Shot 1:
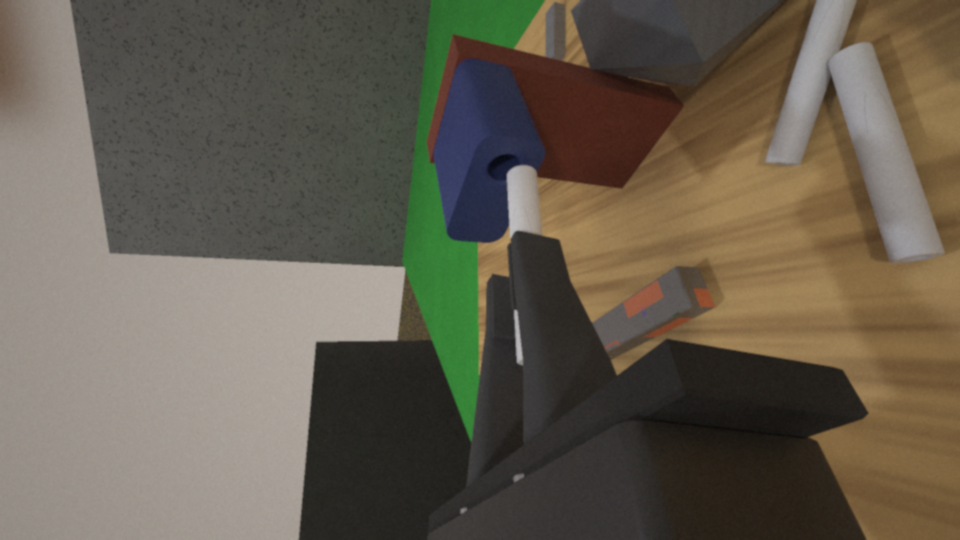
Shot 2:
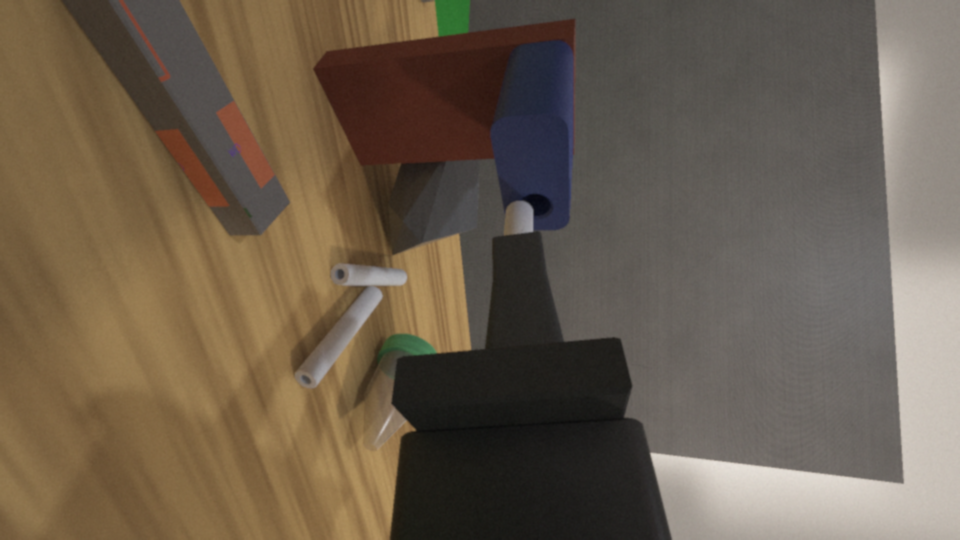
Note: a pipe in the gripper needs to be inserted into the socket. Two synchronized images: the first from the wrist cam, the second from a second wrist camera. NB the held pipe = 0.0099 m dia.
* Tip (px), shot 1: [521, 175]
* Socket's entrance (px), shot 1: [504, 169]
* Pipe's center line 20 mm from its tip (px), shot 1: [525, 226]
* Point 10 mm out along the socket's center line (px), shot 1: [511, 190]
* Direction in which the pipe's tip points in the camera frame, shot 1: [-0.01, -0.90, 0.44]
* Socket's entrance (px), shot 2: [535, 207]
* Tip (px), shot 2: [519, 212]
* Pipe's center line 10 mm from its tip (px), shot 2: [518, 228]
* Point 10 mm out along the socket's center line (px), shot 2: [532, 226]
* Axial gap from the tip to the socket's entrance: 2.3 mm
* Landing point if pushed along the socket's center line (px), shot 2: [520, 208]
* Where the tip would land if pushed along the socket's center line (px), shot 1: [520, 170]
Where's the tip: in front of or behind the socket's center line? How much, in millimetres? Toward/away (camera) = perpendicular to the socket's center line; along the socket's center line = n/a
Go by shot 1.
Behind, 2.8 mm
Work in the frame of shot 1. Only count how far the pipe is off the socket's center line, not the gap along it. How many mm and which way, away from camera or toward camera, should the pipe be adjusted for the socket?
2.8 mm toward the camera.
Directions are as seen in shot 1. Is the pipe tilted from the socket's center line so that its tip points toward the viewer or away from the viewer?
Toward
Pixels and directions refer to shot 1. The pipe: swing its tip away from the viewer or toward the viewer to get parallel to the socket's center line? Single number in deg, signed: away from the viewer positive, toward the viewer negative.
6
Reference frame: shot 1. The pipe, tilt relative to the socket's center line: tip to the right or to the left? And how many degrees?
Right, 11 degrees
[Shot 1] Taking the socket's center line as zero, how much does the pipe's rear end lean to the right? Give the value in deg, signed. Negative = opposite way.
-11
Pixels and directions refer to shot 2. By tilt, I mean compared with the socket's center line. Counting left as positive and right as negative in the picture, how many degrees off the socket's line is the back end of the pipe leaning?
-4°
